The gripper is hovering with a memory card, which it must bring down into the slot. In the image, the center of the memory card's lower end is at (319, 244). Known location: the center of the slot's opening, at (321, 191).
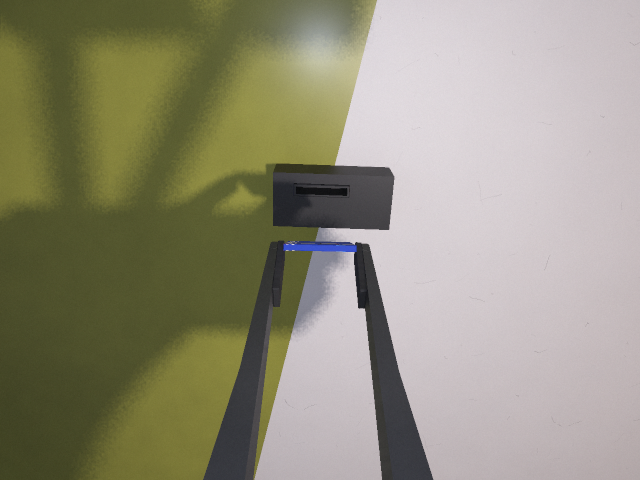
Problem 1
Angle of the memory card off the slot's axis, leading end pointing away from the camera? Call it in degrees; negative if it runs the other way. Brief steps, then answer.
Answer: If it were straight, the memory card would be seen about 23° from end-on
It's seen about 2° from end-on
Its tail end leans 23 - 2 = 21° closer to the camera, so its leading end points farther from the camera
Answer: +21

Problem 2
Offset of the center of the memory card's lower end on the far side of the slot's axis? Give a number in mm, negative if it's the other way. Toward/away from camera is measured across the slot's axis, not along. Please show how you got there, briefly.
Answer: Leading end at (319, 244), slot at (321, 191)
Gap along the axis ≈ 55.8 mm
Pushed straight in, it lands at (319, 201)
Its miss has a component of 9.9 px farther from the camera
Scale that way ≈ 1.91 px/mm
Offset = 9.9 / 1.91 = 5.2 mm
Answer: +5.2

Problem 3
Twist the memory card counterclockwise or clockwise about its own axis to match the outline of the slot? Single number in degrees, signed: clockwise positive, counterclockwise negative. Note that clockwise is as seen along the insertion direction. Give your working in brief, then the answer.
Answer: Across its leading end, its midline runs from (289, 243) to (349, 244)
Matched to the slot, that would run from (289, 243) to (349, 245)
So it's rolled about 1° counterclockwise
Answer: +1
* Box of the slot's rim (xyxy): [295, 186, 347, 195]
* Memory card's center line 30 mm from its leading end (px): (319, 247)
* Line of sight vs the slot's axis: 16 degrees
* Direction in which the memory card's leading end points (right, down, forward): [-0.01, -0.03, 1.00]
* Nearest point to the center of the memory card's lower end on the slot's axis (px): (322, 231)
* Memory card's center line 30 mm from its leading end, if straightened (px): (319, 278)
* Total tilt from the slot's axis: 21 degrees
